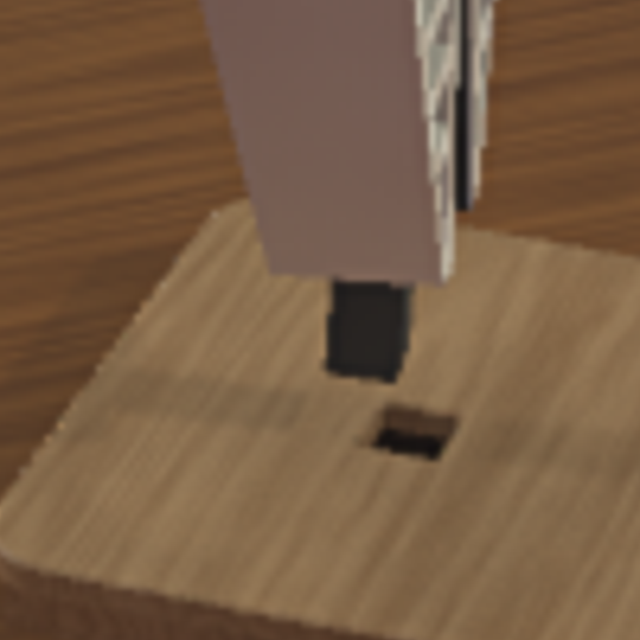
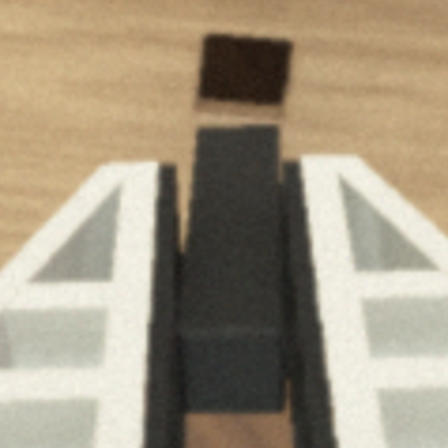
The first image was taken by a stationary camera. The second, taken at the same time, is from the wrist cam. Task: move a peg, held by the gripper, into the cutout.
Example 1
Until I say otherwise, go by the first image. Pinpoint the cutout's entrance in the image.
(409, 429)
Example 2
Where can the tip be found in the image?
(366, 362)
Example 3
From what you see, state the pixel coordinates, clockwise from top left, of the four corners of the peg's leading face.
(340, 341), (405, 350), (393, 384), (327, 375)
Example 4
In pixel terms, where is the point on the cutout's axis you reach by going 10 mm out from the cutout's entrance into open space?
(412, 343)
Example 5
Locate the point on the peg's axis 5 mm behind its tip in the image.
(370, 319)
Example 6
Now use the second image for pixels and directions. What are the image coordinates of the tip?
(239, 159)
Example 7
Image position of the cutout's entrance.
(244, 79)
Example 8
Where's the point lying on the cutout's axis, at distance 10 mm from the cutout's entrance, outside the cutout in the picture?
(245, 132)
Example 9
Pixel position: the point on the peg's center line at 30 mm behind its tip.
(231, 364)
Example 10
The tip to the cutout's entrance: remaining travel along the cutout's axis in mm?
6.8 mm
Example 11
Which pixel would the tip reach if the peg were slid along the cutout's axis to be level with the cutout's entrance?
(238, 123)
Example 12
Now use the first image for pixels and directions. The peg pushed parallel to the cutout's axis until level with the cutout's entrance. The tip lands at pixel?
(365, 421)
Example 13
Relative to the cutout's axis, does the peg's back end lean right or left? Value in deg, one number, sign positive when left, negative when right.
-3
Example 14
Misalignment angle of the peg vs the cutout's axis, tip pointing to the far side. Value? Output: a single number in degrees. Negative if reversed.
-1
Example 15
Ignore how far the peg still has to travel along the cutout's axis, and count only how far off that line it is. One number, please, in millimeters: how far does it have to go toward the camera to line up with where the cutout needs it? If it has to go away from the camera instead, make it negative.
+1.4 mm
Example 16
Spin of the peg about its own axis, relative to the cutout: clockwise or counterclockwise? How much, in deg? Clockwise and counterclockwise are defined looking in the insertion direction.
Counterclockwise, 8°
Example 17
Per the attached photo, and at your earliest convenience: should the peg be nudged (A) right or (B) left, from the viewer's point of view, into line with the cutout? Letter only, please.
A
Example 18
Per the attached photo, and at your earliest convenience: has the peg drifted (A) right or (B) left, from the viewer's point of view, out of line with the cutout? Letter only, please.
B
